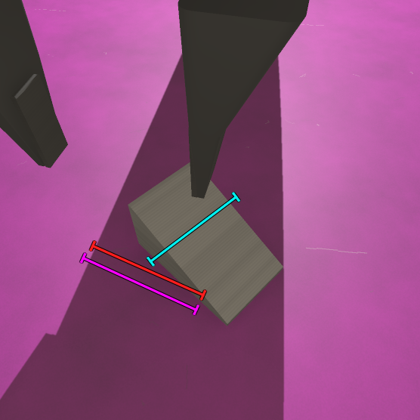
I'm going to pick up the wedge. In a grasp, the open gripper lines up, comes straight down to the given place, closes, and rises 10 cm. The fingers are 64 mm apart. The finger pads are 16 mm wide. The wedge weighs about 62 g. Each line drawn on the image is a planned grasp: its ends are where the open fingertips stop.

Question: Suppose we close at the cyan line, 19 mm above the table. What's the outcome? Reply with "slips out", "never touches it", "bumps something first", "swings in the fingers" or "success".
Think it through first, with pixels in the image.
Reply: Open fingertips: (150, 261) and (236, 196)
Way in: clear.
The fingers overlap it by 10 mm from their tips.
Width at the pads: 46 mm
Once gripped, the pads press on it head-on.
Weight: about 62 g
Center of mass: (196, 233), 0 mm horizontally from the middle of where it's gripped
The pads can hold that.
Answer: success
